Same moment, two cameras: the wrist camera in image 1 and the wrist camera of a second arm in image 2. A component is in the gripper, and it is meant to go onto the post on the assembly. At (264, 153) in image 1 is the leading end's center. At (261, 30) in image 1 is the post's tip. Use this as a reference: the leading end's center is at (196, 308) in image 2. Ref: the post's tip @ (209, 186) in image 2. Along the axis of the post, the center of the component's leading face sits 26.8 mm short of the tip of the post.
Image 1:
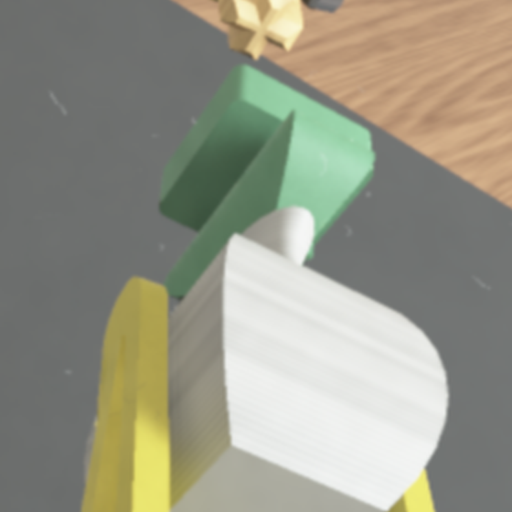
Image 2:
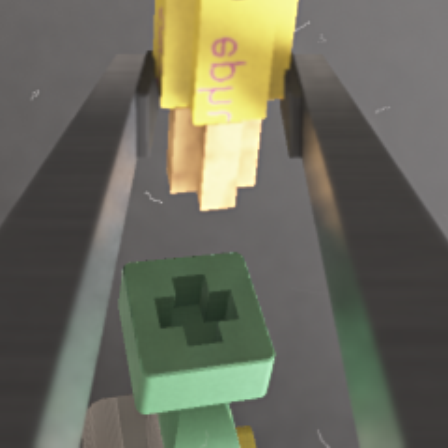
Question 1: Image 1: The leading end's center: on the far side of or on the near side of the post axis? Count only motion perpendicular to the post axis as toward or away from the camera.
far side

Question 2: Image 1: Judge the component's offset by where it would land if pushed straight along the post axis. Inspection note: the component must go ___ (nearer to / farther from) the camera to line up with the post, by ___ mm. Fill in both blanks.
Nearer to, 1.8 mm

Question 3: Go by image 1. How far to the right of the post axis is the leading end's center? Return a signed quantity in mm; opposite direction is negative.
-1.2

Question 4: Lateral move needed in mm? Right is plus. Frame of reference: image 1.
1.2 mm

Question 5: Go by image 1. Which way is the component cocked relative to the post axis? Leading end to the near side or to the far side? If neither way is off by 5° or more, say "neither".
neither

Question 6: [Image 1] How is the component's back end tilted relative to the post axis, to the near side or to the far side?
near side

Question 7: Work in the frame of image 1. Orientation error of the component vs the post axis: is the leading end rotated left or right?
right

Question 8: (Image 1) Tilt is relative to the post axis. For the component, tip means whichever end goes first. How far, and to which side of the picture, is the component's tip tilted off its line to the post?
3.7° to the right

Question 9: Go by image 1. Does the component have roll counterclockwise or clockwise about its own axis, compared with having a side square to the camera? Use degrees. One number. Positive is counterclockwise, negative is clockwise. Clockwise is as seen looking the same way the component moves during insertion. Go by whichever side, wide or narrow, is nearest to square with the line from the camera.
-31.0

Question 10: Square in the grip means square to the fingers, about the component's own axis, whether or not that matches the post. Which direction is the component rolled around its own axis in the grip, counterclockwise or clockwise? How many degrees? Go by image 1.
clockwise, 3.4°
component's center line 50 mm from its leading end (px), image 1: (257, 447)
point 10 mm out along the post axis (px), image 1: (265, 68)
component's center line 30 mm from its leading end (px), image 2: (173, 434)
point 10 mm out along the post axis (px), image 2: (205, 239)
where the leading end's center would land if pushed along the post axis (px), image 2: (206, 175)
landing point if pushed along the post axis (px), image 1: (254, 42)
